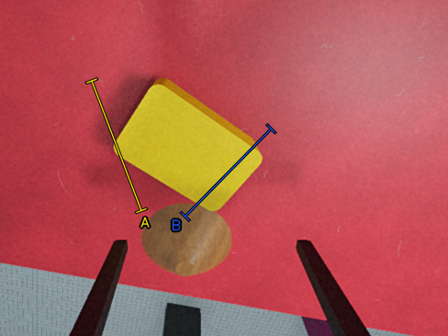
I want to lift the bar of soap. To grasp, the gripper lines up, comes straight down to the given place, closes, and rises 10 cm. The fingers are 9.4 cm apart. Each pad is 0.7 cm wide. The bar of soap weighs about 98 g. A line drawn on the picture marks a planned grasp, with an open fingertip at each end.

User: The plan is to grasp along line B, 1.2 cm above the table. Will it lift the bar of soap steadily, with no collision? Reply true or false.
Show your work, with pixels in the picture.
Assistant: Open fingertips: (185, 216) and (271, 128)
Way in: clear.
The fingers overlap it by 1.3 cm from their tips.
Width at the pads: 5.5 cm
Once gripped, the pads press on it head-on.
Weight: about 98 g
Center of mass: (188, 146), 3.5 cm horizontally from the middle of where it's gripped
The pads can hold that.
Answer: true
